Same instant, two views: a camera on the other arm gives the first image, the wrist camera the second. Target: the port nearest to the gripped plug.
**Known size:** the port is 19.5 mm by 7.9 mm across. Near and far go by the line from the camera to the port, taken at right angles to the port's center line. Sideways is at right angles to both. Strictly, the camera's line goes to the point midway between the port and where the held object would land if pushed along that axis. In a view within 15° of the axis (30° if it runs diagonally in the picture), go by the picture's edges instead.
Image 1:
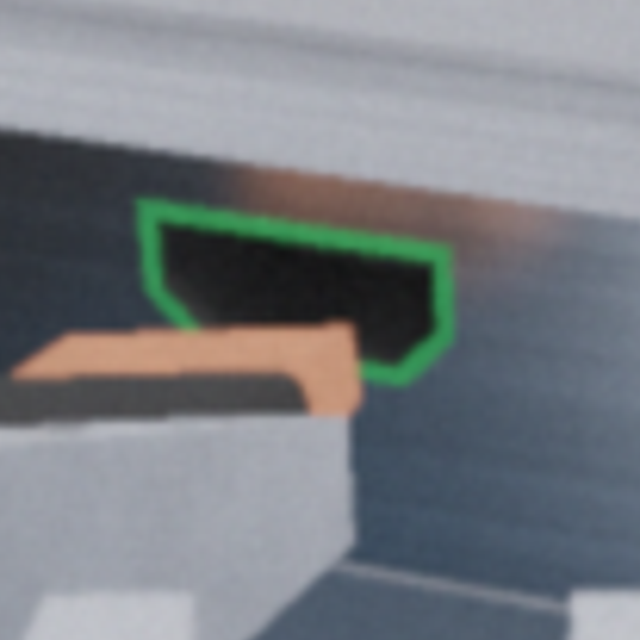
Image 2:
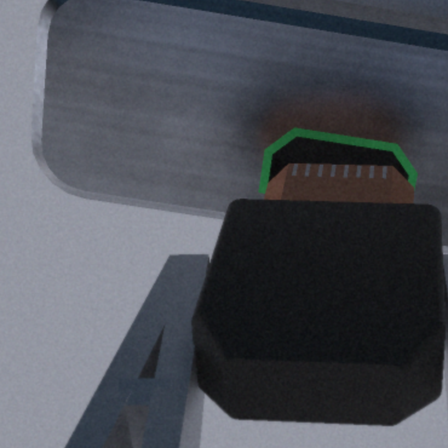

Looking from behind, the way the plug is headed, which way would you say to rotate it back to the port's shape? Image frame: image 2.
Clockwise.

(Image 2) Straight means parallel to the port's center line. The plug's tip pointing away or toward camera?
toward

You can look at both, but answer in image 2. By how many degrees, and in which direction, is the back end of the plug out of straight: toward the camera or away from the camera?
8°, away from the camera

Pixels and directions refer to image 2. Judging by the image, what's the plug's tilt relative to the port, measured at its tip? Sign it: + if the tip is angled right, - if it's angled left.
5°

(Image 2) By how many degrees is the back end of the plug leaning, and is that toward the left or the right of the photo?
5°, toward the left.

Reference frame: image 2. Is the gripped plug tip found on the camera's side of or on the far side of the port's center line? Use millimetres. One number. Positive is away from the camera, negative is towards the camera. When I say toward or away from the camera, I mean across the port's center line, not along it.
-1.0

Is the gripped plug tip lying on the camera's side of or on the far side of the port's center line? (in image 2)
Camera's side
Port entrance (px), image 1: [297, 296]
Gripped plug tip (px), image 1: [219, 388]
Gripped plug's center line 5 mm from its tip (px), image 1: [184, 414]
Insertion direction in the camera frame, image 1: [0.43, -0.49, 0.76]
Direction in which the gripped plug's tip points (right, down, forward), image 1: [0.38, -0.37, 0.85]
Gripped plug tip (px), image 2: [340, 189]
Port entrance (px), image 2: [340, 170]
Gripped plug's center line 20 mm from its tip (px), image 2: [330, 267]
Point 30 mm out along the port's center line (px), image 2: [343, 250]
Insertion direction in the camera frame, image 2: [0.00, -0.40, 0.92]
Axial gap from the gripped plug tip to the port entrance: 11.3 mm
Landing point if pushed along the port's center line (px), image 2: [339, 163]
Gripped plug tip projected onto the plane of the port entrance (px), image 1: [301, 311]
